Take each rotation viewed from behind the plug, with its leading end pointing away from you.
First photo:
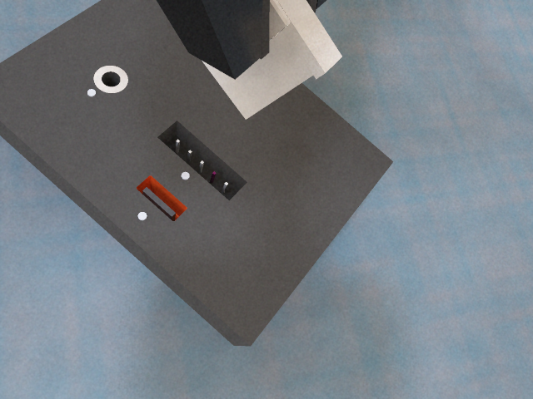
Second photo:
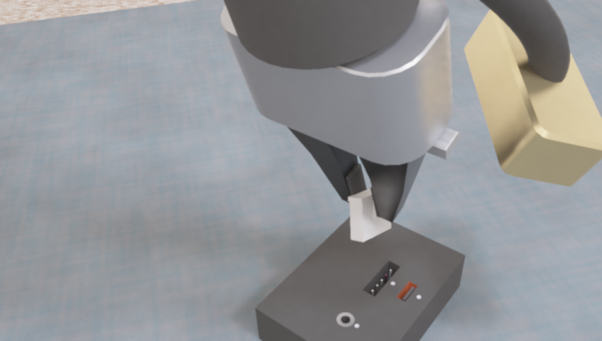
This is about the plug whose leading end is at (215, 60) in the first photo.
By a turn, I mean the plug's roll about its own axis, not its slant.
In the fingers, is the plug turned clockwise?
Yes
